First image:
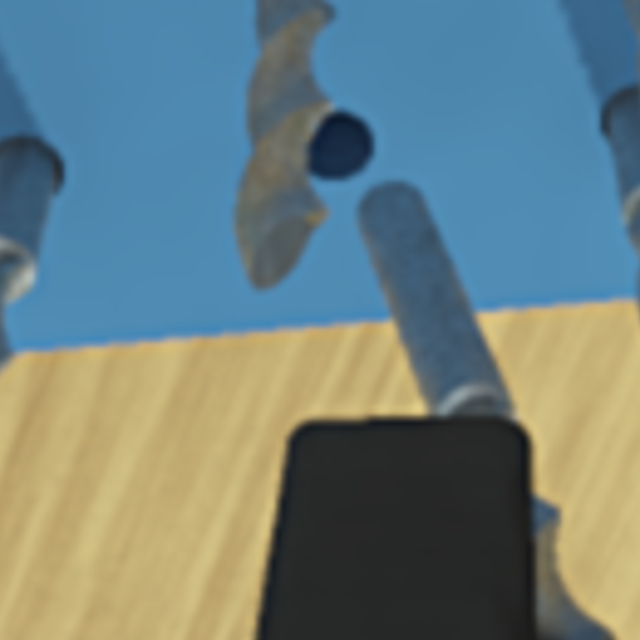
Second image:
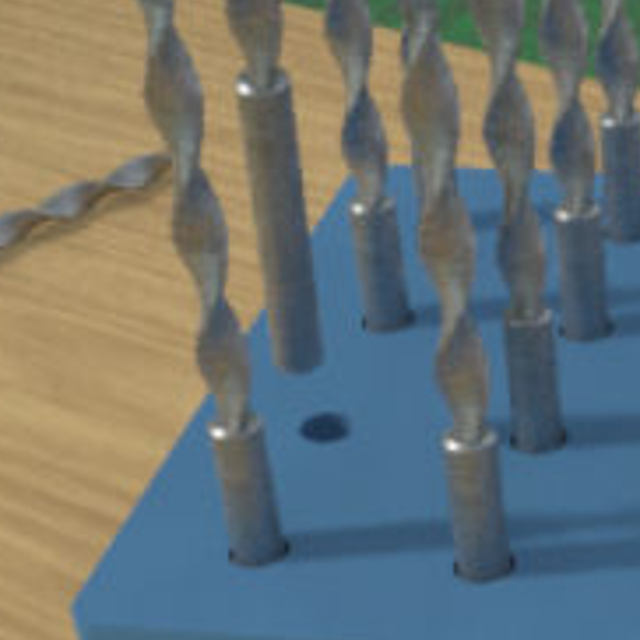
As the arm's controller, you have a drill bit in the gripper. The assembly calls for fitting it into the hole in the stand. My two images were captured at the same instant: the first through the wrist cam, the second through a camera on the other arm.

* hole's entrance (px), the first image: (333, 145)
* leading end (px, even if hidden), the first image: (390, 211)
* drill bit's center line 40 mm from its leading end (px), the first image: (518, 526)
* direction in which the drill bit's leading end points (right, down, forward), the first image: [-0.24, -0.23, 0.94]
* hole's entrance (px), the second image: (327, 427)
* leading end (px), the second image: (299, 361)
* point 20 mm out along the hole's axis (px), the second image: (296, 230)
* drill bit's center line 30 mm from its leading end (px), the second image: (260, 69)
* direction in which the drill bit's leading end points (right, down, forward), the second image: [0.02, 0.66, 0.75]
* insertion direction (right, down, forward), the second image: [0.08, 0.78, 0.62]
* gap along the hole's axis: 9.1 mm
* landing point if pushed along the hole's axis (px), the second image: (313, 448)
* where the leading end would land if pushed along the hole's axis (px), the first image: (390, 143)
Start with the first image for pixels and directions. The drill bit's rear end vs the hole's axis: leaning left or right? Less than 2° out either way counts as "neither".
right
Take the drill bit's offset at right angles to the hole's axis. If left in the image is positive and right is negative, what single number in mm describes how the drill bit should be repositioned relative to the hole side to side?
+3.7 mm
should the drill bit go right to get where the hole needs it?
no
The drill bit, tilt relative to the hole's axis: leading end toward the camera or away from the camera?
away
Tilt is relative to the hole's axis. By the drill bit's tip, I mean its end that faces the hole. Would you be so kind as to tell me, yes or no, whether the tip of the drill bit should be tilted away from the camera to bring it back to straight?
No
